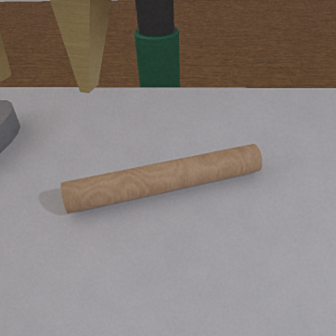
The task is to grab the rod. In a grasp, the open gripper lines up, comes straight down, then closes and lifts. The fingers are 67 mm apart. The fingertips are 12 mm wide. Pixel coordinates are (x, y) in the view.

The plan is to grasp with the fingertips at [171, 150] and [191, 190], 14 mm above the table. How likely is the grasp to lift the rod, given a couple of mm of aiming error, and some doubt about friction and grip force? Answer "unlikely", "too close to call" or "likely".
likely
